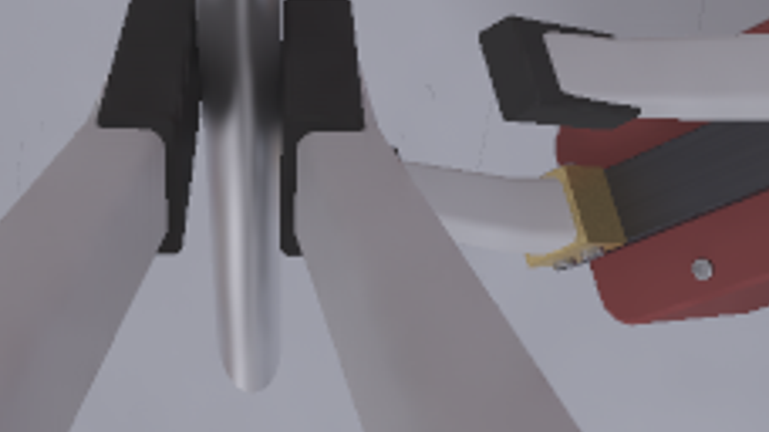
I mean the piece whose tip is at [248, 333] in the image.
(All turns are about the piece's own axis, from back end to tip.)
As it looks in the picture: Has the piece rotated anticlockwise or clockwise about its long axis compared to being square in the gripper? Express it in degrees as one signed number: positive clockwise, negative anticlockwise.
-6.2
